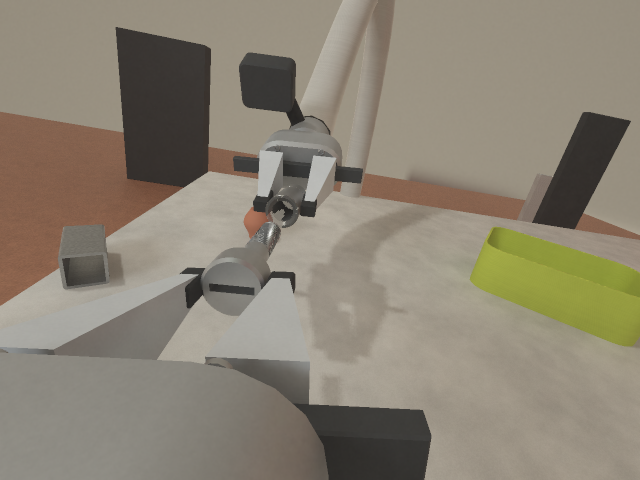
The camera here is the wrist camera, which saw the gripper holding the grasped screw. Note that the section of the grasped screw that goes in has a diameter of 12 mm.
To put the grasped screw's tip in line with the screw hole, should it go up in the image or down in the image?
Up
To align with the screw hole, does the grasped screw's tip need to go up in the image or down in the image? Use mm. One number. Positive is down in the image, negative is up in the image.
-8.4
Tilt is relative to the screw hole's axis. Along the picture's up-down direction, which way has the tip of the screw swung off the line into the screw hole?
Upward
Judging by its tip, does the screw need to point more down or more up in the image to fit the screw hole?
down
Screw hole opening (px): [282, 211]
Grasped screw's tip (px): [270, 231]
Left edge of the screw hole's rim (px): [271, 211]
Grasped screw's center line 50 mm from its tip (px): [245, 268]
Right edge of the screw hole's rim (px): [292, 211]
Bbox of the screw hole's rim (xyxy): [271, 201, 292, 222]
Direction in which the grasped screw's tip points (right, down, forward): [0.02, -0.31, 0.95]
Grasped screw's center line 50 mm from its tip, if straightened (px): [245, 264]
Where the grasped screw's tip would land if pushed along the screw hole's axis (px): [275, 225]
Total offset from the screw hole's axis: 9.4 mm
